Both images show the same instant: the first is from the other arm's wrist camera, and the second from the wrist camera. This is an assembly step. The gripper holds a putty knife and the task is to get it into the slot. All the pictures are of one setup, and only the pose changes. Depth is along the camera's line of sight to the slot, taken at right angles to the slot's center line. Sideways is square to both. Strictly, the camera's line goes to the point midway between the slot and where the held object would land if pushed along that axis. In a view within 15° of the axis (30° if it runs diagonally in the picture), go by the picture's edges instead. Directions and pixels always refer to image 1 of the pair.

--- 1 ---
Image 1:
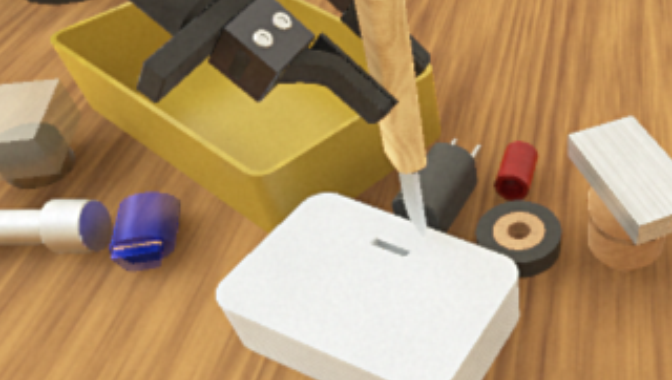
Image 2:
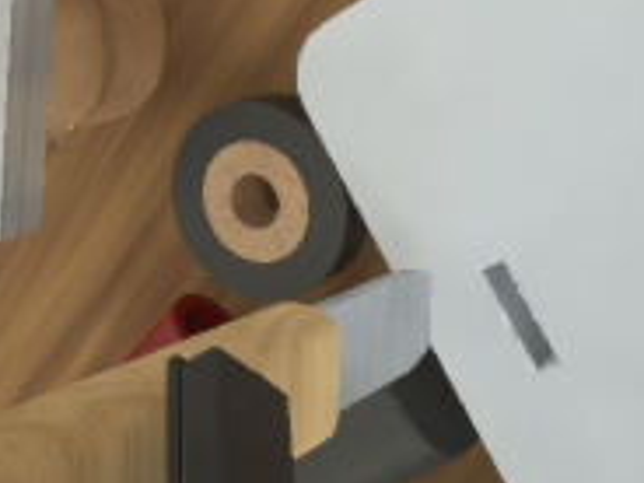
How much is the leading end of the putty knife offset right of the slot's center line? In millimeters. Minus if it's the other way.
12.0

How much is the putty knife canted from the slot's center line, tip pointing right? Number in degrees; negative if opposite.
-1.3

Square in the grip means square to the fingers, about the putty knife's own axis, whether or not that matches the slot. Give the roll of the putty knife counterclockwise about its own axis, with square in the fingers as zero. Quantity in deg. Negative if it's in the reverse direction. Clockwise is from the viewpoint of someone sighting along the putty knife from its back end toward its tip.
-33.0

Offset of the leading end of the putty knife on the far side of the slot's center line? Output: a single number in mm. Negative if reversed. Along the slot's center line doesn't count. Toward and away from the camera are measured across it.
3.1
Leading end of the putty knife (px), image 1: (417, 227)
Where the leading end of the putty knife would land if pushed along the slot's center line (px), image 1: (418, 234)

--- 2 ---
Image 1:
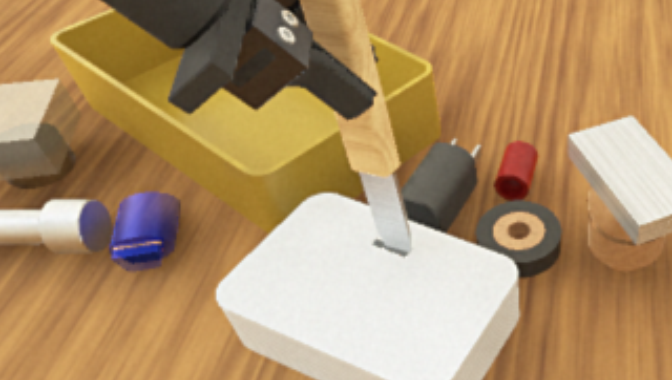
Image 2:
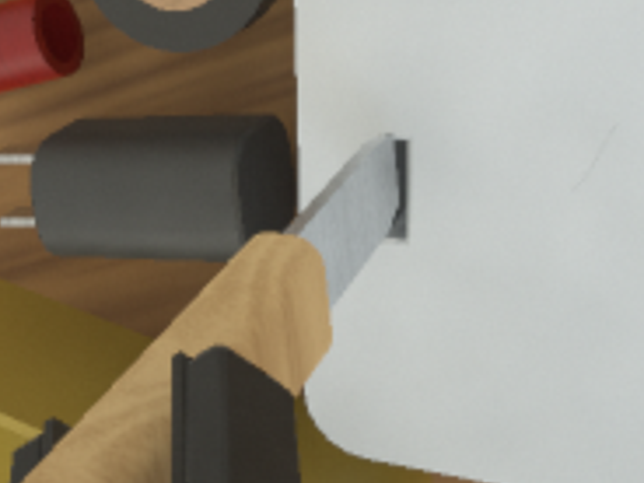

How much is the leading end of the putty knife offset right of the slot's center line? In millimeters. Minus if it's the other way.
2.9

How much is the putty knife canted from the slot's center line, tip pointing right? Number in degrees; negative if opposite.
1.1

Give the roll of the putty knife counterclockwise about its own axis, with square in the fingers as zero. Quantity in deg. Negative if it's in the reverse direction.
-30.0

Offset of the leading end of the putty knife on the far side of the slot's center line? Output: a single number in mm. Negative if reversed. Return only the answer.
-2.9
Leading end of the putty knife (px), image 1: (398, 248)
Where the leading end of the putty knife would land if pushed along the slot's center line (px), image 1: (399, 250)

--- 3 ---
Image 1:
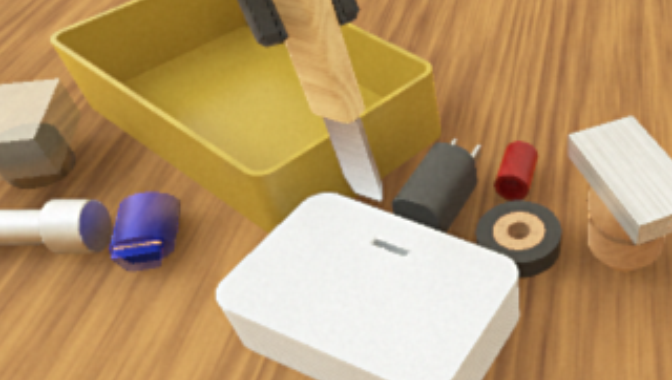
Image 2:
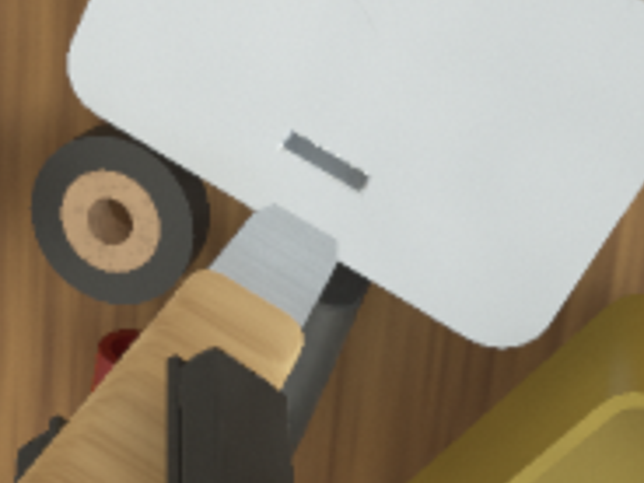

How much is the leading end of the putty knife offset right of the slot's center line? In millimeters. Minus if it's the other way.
-2.9

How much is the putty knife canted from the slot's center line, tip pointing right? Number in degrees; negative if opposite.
2.9

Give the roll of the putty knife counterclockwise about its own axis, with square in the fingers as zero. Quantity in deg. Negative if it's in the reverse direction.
29.1

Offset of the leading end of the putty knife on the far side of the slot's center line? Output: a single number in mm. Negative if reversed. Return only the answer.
2.6
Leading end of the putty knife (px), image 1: (368, 195)
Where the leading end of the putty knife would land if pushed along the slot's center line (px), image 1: (381, 243)

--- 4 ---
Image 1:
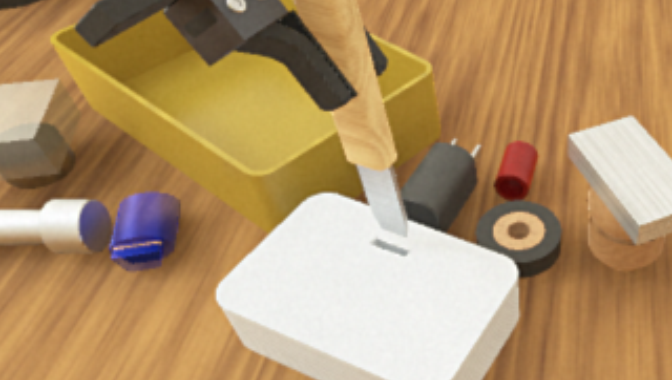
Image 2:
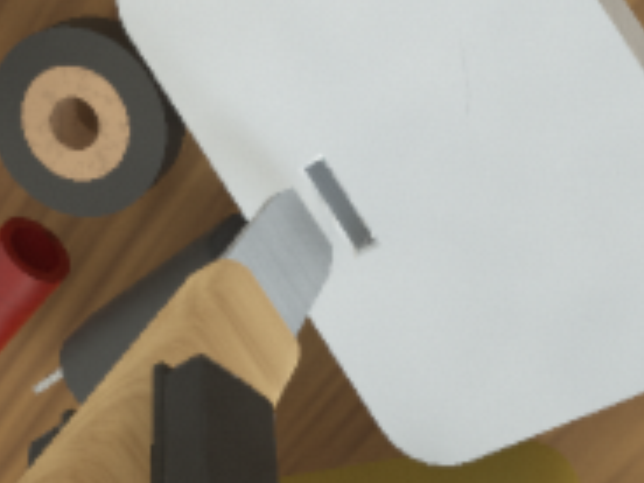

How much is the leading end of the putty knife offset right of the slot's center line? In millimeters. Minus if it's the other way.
2.9

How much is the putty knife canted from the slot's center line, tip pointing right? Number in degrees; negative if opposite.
1.8

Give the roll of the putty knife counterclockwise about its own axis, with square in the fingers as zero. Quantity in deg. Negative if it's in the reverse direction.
0.2

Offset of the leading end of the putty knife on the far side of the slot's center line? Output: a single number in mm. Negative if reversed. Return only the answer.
0.7
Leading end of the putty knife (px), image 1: (394, 232)
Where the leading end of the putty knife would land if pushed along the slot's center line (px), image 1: (397, 243)

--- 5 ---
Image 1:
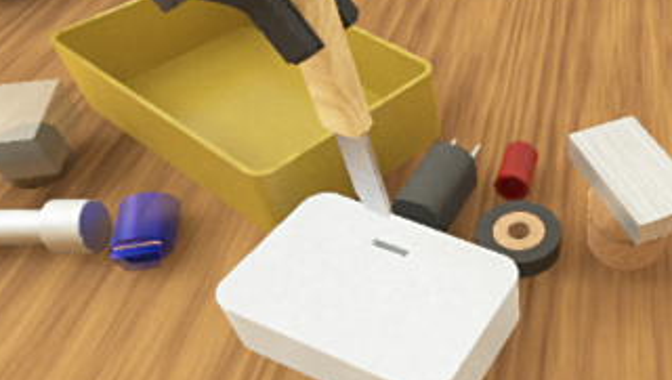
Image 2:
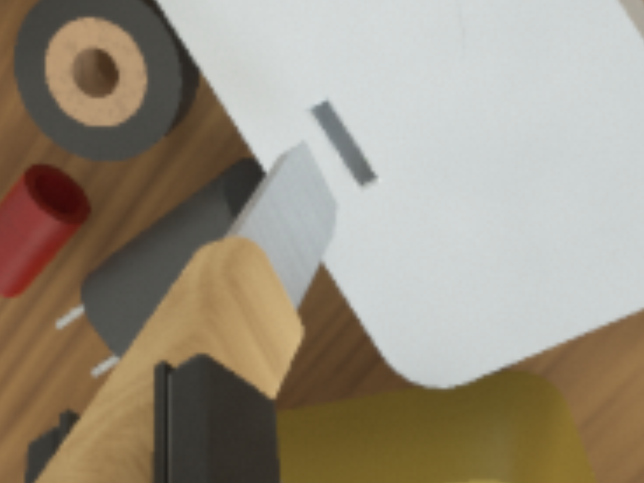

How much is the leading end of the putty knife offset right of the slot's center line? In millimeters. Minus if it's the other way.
-1.3

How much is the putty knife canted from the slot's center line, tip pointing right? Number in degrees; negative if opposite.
3.1

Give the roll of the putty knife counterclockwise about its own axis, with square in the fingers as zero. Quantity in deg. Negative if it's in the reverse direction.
-9.0

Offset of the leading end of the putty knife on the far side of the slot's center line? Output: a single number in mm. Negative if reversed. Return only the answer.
-2.4
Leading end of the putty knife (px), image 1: (378, 213)
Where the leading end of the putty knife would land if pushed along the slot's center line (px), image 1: (388, 251)
